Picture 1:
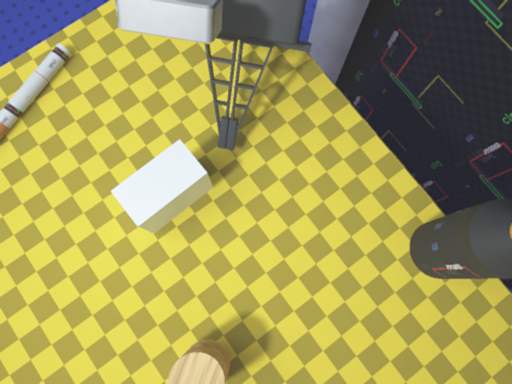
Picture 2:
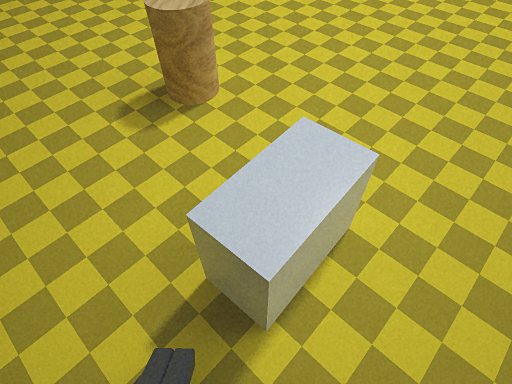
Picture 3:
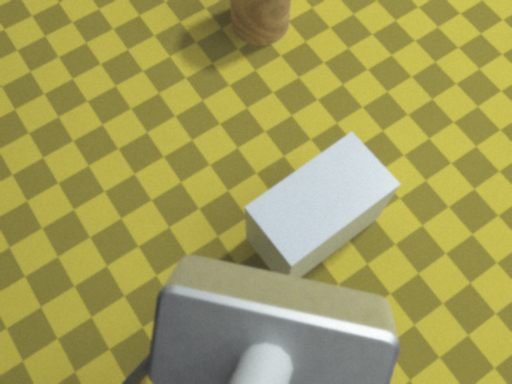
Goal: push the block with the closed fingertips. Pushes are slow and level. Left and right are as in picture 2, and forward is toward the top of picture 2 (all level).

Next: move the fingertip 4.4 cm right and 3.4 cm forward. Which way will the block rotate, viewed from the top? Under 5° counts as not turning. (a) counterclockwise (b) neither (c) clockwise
a

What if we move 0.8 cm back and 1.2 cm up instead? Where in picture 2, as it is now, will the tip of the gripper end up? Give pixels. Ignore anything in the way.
(164, 374)

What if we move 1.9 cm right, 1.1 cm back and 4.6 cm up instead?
(205, 364)
